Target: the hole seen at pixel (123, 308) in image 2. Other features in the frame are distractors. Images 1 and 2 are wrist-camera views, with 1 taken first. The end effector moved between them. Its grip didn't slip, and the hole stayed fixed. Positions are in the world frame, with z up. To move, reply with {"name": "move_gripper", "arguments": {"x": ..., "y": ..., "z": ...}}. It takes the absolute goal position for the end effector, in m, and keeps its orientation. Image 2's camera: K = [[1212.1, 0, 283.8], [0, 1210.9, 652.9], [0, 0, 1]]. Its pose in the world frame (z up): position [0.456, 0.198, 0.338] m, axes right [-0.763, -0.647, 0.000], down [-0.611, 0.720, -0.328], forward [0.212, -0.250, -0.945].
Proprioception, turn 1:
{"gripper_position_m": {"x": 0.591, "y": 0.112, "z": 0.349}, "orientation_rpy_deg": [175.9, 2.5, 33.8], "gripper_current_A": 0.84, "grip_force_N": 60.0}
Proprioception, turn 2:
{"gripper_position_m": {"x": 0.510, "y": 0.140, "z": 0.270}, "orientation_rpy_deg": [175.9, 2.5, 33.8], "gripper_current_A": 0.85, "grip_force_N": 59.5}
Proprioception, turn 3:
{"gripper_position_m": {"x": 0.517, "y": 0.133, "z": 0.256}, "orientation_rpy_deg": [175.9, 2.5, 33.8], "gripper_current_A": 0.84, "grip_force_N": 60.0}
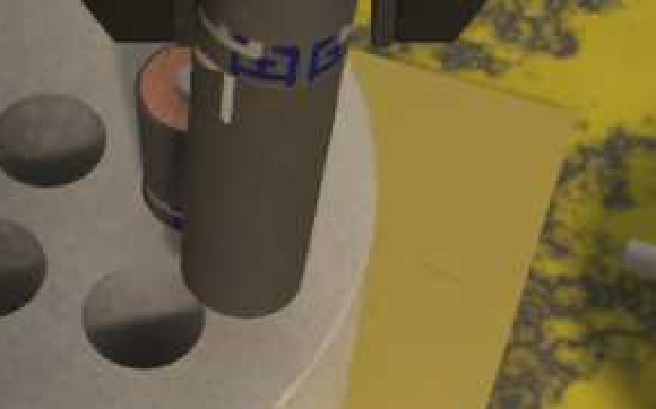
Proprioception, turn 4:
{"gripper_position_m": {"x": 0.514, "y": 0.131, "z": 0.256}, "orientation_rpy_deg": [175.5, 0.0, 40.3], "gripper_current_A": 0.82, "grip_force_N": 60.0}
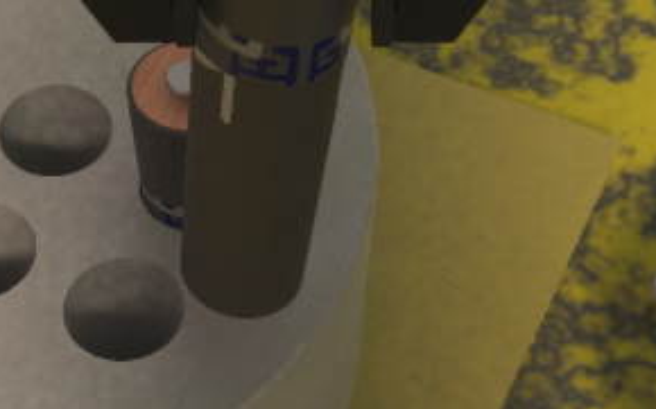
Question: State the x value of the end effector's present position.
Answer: 0.514 m
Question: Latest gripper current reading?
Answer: 0.82 A
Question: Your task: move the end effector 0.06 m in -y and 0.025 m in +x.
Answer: {"name": "move_gripper", "arguments": {"x": 0.539, "y": 0.071, "z": 0.256}}
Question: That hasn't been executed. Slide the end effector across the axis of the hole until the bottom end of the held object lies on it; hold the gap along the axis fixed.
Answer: {"name": "move_gripper", "arguments": {"x": 0.526, "y": 0.140, "z": 0.256}}
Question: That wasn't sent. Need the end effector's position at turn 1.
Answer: {"x": 0.591, "y": 0.112, "z": 0.349}
